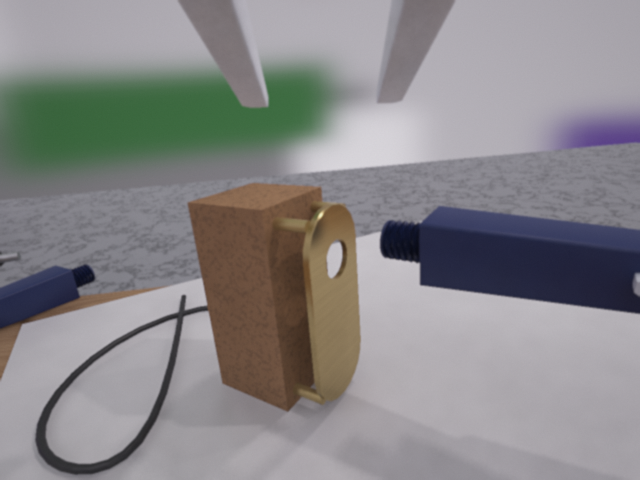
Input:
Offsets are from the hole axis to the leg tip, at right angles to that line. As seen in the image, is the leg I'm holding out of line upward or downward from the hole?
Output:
upward
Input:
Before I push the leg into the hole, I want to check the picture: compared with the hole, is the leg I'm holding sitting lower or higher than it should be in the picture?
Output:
higher
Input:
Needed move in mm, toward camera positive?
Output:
6.3 mm
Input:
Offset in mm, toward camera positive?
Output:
-6.3 mm
